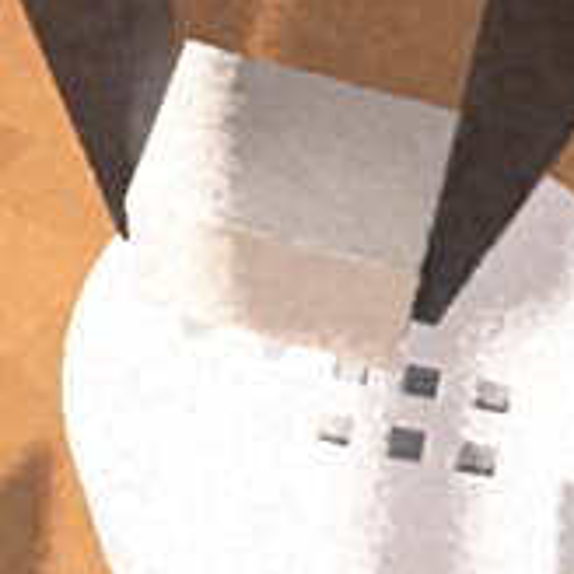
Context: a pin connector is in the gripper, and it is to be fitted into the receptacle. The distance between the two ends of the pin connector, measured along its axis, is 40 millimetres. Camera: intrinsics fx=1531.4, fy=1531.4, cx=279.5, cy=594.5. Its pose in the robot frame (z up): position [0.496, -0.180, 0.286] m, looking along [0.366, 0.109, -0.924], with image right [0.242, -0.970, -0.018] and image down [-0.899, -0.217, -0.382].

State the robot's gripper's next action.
Swing the pin connector's tail end 4° left and 2° farther from the camera, pivoting on its leading end. Turn it 2° counterclockwise, as seen from its tail end. Shift the pin connector 21 mm right. Then guide it straight in.

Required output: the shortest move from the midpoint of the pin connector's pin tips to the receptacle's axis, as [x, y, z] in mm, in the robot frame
[3.6, -20.7, 0.0]

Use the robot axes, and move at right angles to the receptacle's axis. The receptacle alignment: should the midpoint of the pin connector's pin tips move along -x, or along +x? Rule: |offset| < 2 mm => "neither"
+x

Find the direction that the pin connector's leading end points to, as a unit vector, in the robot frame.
[0.03, 0.07, -1.00]

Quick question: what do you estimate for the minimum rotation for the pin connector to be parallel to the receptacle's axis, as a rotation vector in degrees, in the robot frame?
[-4, 2, 0]

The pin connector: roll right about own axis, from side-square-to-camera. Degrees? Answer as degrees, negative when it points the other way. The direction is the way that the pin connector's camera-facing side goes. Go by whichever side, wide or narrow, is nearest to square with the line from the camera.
-12

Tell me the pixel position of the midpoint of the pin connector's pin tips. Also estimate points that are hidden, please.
x=285, y=318

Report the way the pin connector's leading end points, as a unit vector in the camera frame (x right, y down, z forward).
[-0.04, 0.34, 0.94]

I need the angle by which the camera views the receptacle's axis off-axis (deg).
30

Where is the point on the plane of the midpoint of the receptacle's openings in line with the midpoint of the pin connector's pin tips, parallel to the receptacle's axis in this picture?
x=287, y=403

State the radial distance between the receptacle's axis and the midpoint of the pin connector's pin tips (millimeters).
21
